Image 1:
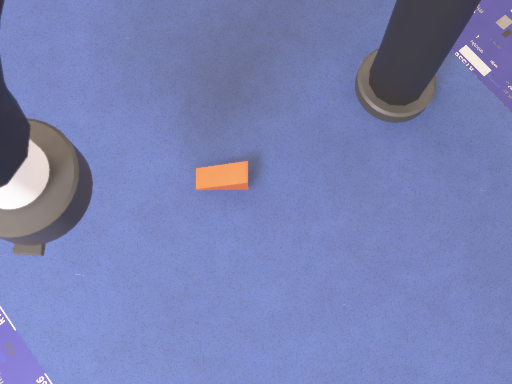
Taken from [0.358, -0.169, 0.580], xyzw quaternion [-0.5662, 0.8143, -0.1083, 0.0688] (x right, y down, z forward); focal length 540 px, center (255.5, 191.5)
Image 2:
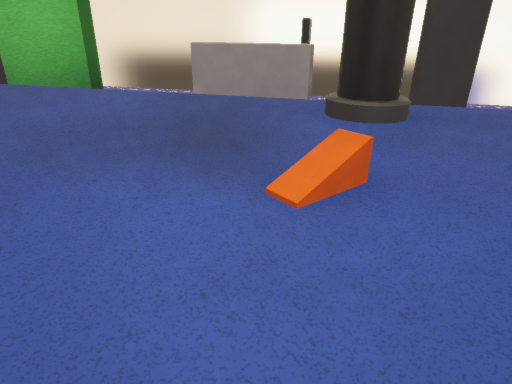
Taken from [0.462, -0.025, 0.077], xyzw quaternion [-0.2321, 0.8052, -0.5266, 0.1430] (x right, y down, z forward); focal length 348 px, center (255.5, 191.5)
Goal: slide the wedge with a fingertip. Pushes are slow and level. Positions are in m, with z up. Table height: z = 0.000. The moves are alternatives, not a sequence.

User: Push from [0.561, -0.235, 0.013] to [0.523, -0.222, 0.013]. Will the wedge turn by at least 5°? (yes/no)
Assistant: yes

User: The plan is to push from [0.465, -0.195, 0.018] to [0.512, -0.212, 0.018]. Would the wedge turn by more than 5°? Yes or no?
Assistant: Yes
